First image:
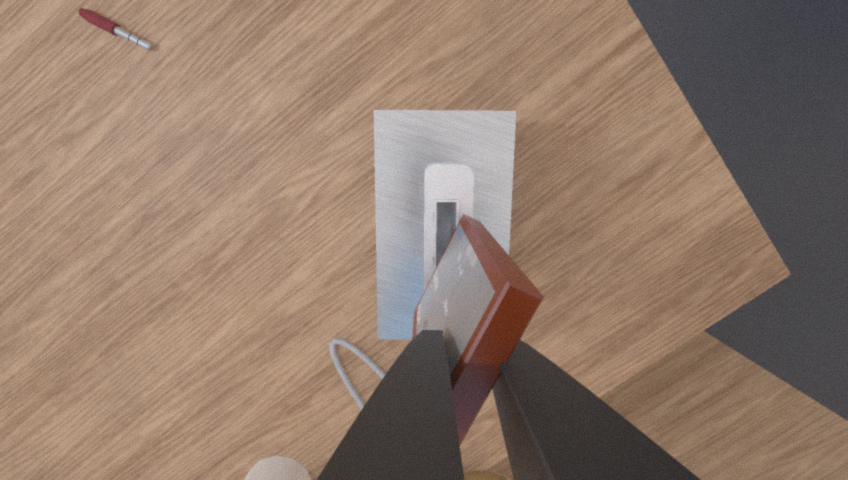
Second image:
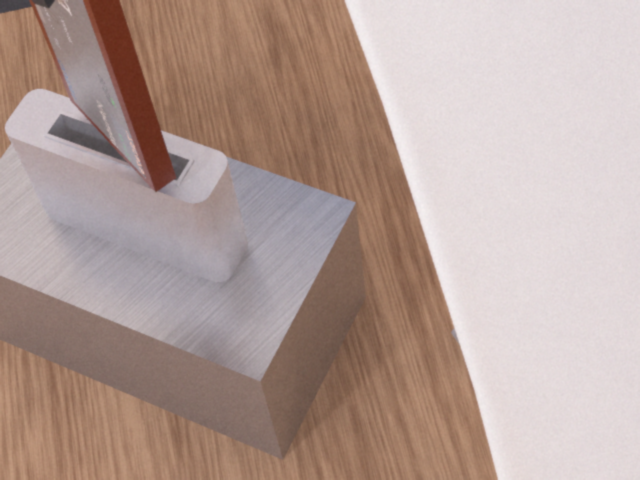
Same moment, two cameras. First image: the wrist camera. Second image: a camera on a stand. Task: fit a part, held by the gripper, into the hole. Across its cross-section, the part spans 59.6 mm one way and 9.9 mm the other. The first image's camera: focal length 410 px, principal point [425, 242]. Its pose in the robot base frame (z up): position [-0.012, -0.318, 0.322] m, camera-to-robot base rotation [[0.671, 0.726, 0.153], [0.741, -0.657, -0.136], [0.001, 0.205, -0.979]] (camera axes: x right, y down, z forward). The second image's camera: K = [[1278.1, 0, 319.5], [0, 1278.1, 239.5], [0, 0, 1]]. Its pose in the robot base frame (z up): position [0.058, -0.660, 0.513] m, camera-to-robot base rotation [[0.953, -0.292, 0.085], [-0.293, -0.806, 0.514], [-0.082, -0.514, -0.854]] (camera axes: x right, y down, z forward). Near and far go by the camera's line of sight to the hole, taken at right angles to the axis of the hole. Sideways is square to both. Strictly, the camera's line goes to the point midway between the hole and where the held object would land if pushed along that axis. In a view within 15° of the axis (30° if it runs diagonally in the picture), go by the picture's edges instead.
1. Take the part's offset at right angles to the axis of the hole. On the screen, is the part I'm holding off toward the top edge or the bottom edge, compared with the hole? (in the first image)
bottom

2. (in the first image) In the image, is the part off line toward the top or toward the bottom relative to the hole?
Toward the bottom

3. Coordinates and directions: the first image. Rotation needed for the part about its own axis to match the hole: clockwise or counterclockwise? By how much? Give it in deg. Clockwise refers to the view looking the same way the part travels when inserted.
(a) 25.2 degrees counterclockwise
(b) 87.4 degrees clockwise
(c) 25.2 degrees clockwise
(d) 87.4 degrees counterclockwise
a

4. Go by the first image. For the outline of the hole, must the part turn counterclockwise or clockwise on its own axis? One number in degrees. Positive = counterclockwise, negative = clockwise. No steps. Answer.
25.2

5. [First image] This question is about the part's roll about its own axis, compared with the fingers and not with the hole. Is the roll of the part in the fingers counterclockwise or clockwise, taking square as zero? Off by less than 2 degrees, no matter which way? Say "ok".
clockwise

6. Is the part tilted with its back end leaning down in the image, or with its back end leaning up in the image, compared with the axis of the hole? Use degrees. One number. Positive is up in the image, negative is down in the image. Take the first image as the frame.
0.0
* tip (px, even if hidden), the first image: [446, 267]
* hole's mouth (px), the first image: [445, 257]
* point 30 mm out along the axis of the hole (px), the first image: [448, 272]
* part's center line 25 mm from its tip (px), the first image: [448, 281]
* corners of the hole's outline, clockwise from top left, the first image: [436, 202], [456, 202], [454, 309], [435, 309]
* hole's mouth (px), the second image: [117, 146]
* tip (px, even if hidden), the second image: [122, 139]
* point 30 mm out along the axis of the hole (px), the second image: [100, 100]
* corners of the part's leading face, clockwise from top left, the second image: [73, 102], [90, 90], [173, 179], [156, 191]
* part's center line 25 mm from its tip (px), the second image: [108, 101]
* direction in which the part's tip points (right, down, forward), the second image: [0.08, 0.51, 0.85]
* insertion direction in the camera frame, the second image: [0.08, 0.51, 0.85]
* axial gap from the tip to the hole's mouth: 6.5 mm
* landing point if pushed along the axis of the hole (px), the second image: [126, 149]
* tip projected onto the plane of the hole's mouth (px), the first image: [445, 264]
